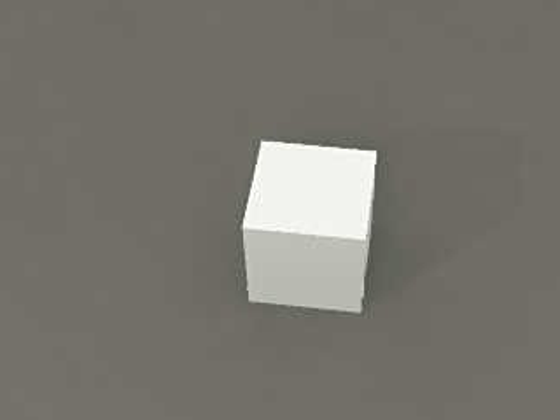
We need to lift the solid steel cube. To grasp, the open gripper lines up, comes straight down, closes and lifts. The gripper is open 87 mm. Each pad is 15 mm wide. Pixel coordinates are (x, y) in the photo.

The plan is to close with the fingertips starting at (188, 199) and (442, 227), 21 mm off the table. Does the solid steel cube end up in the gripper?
Yes
